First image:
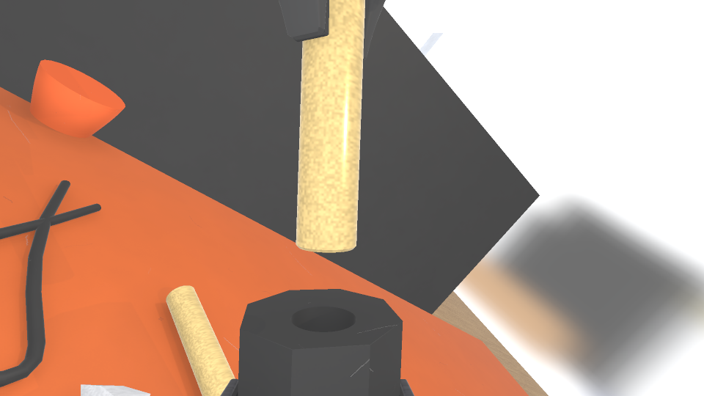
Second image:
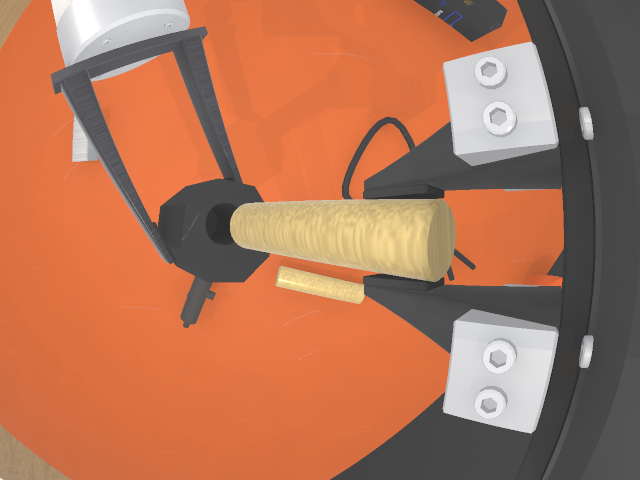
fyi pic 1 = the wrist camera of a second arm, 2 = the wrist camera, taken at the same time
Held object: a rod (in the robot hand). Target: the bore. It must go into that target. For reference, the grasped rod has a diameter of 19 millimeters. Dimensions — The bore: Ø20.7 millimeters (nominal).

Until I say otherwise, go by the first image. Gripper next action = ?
It's lined up and straight, so slide it straight in.
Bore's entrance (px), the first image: [323, 318]
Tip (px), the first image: [326, 247]
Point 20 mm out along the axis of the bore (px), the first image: [326, 255]
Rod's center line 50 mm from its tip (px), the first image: [331, 88]
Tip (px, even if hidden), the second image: [248, 225]
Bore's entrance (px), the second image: [225, 224]
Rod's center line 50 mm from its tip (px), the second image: [338, 232]
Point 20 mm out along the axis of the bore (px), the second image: [245, 225]
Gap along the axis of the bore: 2.3 cm
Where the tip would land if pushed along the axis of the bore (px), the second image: [225, 224]
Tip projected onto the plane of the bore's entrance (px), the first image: [323, 318]
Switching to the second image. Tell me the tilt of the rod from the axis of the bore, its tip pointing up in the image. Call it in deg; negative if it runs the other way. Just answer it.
0
